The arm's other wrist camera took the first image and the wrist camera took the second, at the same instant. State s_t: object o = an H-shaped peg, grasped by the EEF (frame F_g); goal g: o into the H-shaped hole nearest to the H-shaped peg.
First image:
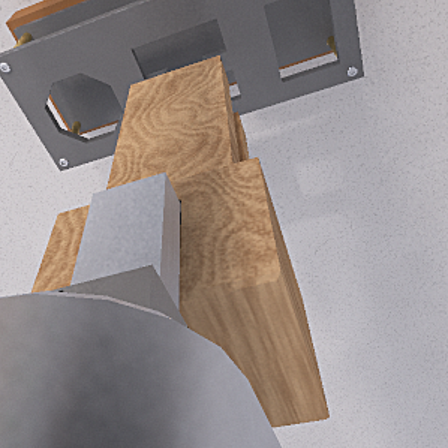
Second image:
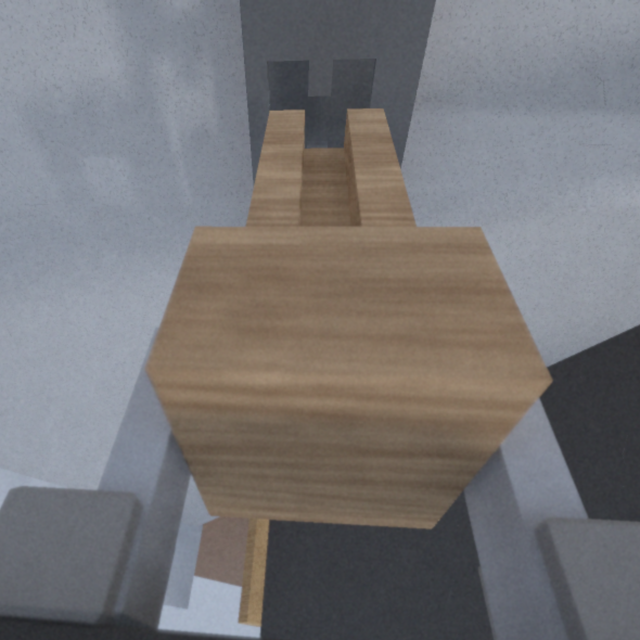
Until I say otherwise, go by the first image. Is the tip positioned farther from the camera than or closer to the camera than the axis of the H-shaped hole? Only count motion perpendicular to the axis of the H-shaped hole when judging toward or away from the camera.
closer
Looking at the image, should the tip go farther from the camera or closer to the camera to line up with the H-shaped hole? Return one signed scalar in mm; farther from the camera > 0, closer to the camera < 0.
2.1
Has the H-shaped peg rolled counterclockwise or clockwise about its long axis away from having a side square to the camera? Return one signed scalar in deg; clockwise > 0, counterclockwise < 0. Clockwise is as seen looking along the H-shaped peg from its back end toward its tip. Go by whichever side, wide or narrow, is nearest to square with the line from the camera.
-20
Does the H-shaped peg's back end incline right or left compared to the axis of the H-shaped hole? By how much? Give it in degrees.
left, 1°
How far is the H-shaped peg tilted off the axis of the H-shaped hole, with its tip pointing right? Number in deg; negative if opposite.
1
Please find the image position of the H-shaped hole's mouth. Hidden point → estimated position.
(188, 74)
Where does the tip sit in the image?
(190, 109)
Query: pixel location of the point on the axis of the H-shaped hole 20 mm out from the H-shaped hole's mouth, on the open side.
(188, 93)
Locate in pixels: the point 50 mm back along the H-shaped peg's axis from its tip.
(189, 180)
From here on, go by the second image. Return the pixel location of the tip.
(322, 167)
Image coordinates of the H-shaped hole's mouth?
(318, 122)
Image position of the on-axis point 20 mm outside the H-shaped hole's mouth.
(317, 141)
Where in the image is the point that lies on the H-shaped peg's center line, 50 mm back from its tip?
(323, 243)
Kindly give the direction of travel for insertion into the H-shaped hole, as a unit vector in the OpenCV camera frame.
[0.08, -0.79, 0.60]
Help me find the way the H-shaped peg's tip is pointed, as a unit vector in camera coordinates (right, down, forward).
[0.07, -0.79, 0.61]
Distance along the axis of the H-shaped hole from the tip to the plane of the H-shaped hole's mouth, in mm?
39.5 mm
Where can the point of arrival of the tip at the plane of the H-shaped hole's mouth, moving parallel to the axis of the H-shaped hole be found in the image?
(322, 125)
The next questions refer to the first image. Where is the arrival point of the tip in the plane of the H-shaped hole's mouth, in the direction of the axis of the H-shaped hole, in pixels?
(189, 70)
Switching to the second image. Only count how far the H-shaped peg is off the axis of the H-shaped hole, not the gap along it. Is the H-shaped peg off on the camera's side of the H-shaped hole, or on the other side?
the other side
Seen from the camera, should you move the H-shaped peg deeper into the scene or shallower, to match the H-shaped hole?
Shallower
